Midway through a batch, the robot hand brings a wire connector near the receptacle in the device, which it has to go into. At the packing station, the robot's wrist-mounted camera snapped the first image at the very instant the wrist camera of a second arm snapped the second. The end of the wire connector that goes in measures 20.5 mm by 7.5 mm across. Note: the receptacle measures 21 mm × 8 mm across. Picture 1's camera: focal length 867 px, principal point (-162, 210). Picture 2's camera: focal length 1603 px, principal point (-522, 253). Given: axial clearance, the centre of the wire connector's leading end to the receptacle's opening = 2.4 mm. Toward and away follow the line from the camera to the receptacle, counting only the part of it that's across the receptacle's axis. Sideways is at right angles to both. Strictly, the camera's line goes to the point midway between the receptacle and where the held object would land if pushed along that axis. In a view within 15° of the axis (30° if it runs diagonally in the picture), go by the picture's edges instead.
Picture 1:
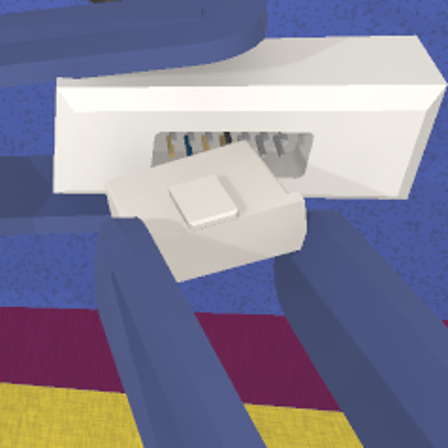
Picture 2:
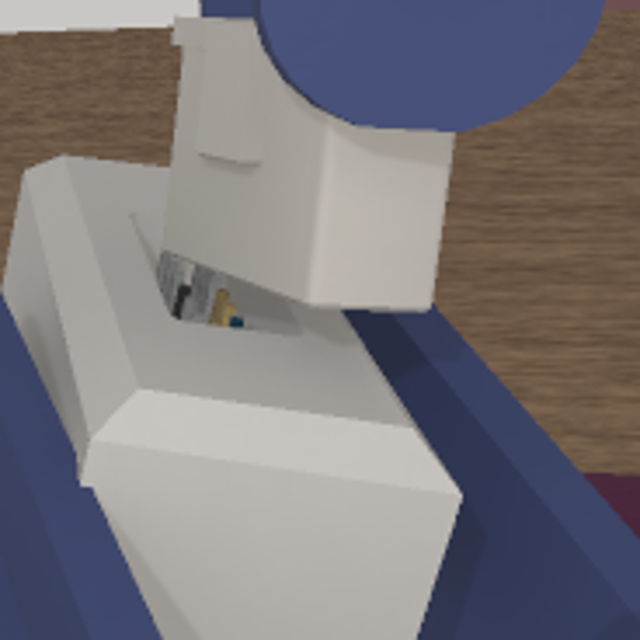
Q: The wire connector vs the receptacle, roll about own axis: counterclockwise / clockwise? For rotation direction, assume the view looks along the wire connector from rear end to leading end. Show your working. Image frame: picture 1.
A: Across its leading end, its midline runs from (107, 200) to (249, 158)
Matched to the receptacle, that would run from (106, 187) to (249, 172)
So it's rolled about 13° counterclockwise
=> counterclockwise

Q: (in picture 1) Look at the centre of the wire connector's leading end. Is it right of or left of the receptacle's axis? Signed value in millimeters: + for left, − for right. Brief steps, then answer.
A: Leading end at (177, 180), receptacle at (229, 155)
Gap along the axis ≈ 2.4 mm
Pushed straight in, it lands at (176, 170)
Its miss has a component of 55.2 px left
Scale that way ≈ 7.42 px/mm
Offset = 55.2 / 7.42 = 7.4 mm
=> 7.4

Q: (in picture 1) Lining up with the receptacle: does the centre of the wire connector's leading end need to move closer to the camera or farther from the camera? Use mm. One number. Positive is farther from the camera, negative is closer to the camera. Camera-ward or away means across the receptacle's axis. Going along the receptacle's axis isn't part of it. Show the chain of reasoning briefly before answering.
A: Picture 1: leading end at (177, 180), receptacle at (229, 155)
Picture 2: leading end at (283, 279), receptacle at (209, 268)
Let g be the gap along the axis, d the offset away from picture 1's camera, and s the offset to the right in picture 1
s ≈ -7.4 mm
In picture 1 it looks 1.9 mm out along the axis: 0.6 g + 0.8 d + 0.04 s = 1.9
In picture 2 it looks 0.3 mm out along the axis: 0.95 g + 0.16 d + 0.29 s = 0.3
Solving: g = 2.4 mm, d = 0.9 mm
=> -0.9

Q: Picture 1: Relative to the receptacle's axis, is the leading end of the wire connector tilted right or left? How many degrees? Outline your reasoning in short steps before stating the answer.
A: Leading end at (177, 180)
10 mm back along its center line: (201, 219)
If it were straight, that would be at (184, 224)
The difference has a component of 17.2 px right
At about 7.86 px/mm, that's 17.2 / 7.86 = 2.2 mm
Its rear end leans asin(2.2 / 10) = 13° that way, so its leading end points left
=> 13° left

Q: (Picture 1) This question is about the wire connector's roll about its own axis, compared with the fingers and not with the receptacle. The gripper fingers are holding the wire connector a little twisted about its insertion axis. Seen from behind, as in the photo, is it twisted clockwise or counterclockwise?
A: Counterclockwise

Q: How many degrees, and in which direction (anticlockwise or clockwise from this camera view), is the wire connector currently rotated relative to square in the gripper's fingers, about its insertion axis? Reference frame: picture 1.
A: 18°, anticlockwise
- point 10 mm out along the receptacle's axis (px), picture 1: (239, 198)
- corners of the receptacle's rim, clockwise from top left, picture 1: (154, 131), (315, 132), (303, 178), (149, 176)
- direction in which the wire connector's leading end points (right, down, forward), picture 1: [-0.01, -0.57, 0.82]
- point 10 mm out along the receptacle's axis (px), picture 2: (242, 130)
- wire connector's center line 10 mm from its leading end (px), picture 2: (302, 124)
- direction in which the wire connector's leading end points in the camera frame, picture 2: [-0.04, 0.99, 0.16]
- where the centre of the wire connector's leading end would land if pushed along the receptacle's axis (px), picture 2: (274, 313)
